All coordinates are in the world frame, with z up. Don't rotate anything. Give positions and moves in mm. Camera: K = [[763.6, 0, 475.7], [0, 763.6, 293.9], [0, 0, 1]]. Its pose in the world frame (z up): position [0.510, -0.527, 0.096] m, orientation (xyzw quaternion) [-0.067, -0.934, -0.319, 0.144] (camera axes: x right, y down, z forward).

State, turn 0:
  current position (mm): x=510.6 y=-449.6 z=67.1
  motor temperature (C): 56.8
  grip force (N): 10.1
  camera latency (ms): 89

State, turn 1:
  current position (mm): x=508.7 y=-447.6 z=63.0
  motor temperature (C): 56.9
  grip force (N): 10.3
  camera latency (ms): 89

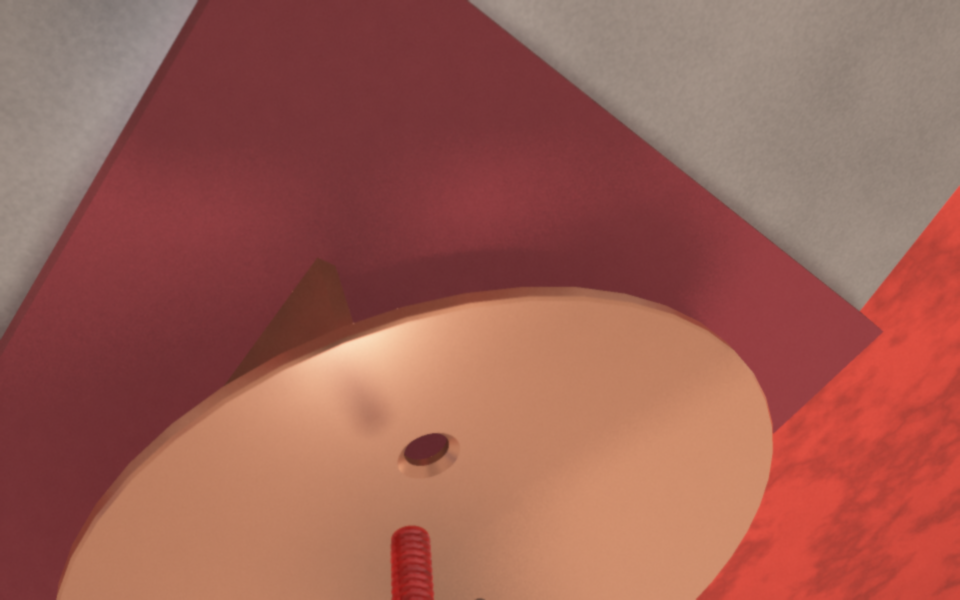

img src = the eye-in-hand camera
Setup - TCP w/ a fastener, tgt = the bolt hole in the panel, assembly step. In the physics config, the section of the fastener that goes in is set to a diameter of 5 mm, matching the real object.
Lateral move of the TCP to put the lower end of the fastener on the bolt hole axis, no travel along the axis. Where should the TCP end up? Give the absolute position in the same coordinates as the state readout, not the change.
x=503.3 y=-449.3 z=63.0
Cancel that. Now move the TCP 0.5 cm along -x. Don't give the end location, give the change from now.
x=-5.0 y=0.0 z=0.0
